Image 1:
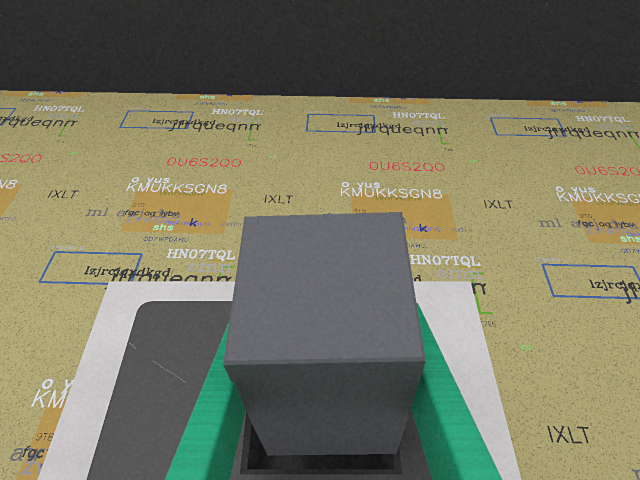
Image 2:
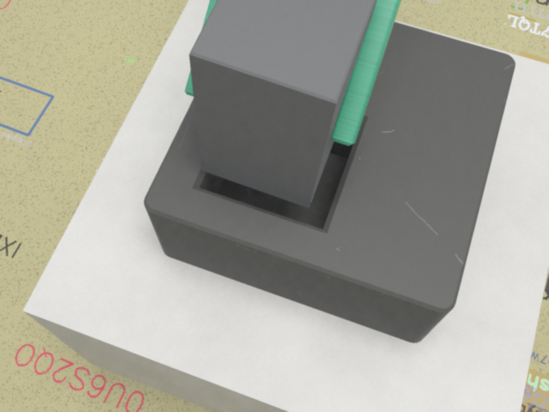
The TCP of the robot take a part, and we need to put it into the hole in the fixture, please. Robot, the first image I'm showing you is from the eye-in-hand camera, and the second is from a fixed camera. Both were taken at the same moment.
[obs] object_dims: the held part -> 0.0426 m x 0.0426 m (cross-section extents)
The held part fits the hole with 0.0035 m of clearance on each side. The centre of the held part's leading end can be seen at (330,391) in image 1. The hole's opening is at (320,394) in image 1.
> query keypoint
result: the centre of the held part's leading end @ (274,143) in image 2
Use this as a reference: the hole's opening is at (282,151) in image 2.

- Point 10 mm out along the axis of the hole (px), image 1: (320,383)
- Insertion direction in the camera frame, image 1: [0.00, 0.64, 0.77]
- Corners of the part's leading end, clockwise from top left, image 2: (243,84), (341,117), (307,206), (203,170)
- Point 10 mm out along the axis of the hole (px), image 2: (283,138)
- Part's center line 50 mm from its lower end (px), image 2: (282,65)
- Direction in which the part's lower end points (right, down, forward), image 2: [-0.05, 0.40, 0.91]
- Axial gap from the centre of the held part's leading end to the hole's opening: 3.6 mm
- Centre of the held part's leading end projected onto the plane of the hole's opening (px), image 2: (274,147)
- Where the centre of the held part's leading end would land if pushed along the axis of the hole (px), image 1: (330,395)

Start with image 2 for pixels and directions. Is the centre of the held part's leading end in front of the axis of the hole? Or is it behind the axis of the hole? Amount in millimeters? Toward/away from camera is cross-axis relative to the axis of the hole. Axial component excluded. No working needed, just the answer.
Behind, 1.6 mm

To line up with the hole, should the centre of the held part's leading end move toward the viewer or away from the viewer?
Toward

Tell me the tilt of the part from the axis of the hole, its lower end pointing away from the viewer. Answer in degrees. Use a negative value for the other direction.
1

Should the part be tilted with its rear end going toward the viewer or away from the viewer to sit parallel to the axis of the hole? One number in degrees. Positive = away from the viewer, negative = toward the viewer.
1

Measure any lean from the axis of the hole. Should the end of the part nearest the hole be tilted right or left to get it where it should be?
right

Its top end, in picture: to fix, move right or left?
left
